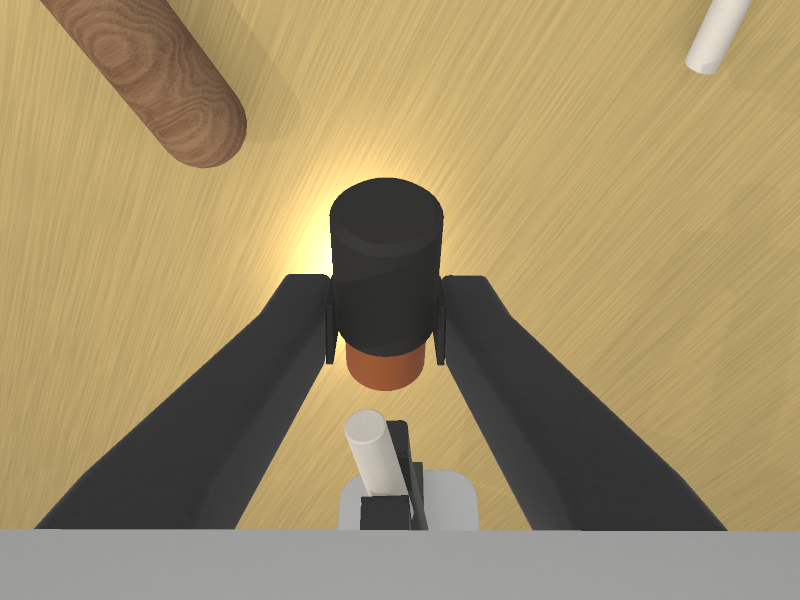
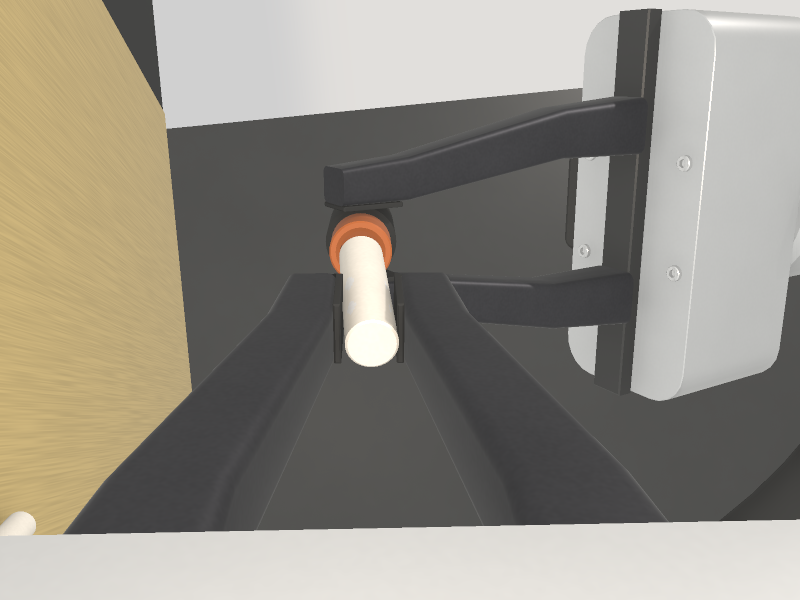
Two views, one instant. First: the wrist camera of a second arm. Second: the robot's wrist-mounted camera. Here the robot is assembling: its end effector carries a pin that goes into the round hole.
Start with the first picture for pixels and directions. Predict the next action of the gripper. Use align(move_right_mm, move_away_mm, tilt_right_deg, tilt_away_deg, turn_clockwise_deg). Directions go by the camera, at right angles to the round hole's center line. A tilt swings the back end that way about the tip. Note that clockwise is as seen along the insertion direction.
align(4.4, 0.2, -11, 3, 0)
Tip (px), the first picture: (364, 425)
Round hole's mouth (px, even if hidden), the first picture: (385, 359)
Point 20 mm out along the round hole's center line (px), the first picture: (384, 414)
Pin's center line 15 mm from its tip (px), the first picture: (377, 462)
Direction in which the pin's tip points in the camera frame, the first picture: [-0.17, -0.69, -0.71]
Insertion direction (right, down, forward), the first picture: [0.02, -0.66, -0.75]
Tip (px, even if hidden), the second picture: (360, 255)
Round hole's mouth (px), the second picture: (360, 252)
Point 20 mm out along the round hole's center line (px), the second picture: (360, 271)
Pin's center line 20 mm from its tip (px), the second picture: (365, 295)
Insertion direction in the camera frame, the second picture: [-0.04, -0.26, 0.96]
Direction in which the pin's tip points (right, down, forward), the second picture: [-0.09, -0.44, 0.90]
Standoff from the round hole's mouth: 24 mm
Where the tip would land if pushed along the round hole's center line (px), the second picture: (361, 234)
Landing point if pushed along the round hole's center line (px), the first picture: (363, 360)

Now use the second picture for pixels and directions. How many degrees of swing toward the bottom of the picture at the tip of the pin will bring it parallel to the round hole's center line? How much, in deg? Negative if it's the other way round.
11

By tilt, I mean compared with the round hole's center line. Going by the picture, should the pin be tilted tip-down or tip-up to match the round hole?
tip-down
